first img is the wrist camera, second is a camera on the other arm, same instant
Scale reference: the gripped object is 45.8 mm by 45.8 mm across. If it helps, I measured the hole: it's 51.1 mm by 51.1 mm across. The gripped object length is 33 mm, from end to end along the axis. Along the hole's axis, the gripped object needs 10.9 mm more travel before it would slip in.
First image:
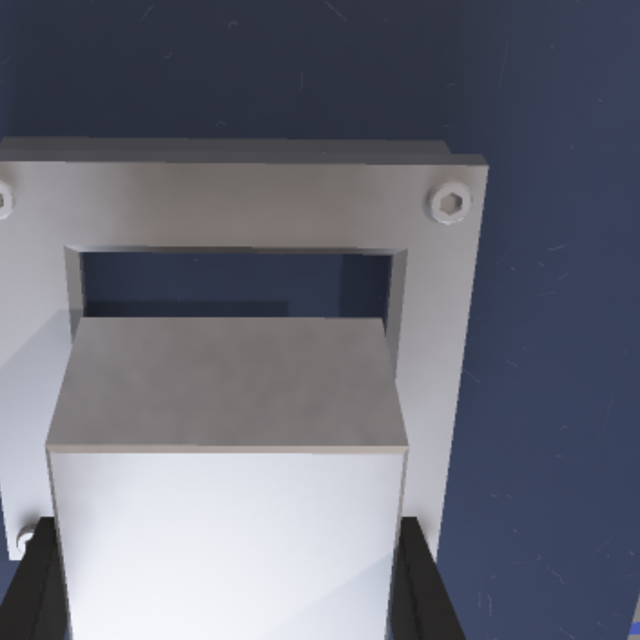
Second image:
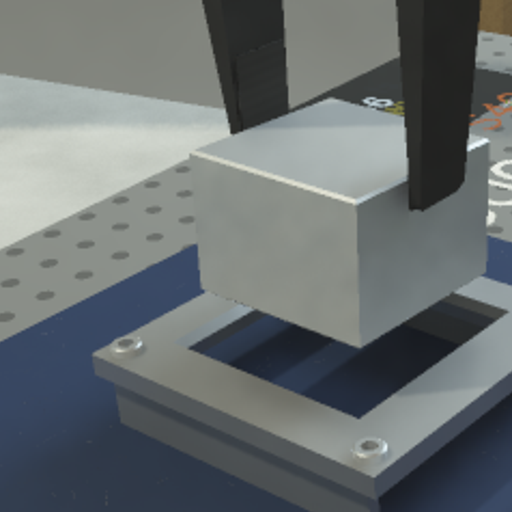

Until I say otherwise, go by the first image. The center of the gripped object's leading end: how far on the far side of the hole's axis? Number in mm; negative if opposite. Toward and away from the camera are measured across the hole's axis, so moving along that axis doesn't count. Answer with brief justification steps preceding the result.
The first image: leading end at (232, 435), hole at (235, 393)
The second image: leading end at (346, 282), hole at (344, 326)
Let g be the gap along the axis, d the offset away from the first image's camera, and s the offset to the right in the first image
s ≈ -0.4 mm
In the first image it looks 7.0 mm out along the axis: 0.53 g + 0.85 d = 7.0
In the second image it looks 9.9 mm out along the axis: 0.87 g + 0.36 d + 0.34 s = 9.9
Solving: g = 11.0 mm, d = 1.4 mm
=> 1.4

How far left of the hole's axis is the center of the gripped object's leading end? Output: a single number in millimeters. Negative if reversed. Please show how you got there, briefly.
Leading end at (232, 435), hole at (235, 393)
Gap along the axis ≈ 10.9 mm
Pushed straight in, it lands at (232, 399)
Its miss has a component of 2.4 px left
Scale that way ≈ 5.76 px/mm
Offset = 2.4 / 5.76 = 0.4 mm
=> 0.4

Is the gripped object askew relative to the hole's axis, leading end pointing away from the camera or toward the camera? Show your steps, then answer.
If it were straight, the gripped object would be seen about 34° from end-on
It's seen about 37° from end-on
Its rear end leans 37 - 34 = 3° away from the camera, so its leading end points toward the camera
=> toward
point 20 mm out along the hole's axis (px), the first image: (234, 461)
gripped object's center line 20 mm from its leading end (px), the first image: (229, 517)
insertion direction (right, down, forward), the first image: [0.00, -0.49, 0.87]
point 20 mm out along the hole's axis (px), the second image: (338, 248)
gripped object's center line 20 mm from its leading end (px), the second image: (343, 200)
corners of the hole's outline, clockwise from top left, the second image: (185, 341), (333, 256), (498, 312), (357, 411)
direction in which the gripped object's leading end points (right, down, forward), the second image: [-0.02, 0.88, 0.48]
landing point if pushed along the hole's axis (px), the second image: (349, 324)

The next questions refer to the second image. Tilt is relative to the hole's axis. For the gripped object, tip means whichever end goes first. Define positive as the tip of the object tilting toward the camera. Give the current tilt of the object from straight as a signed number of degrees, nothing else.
2

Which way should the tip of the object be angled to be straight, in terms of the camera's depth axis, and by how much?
Away from the camera, 2°
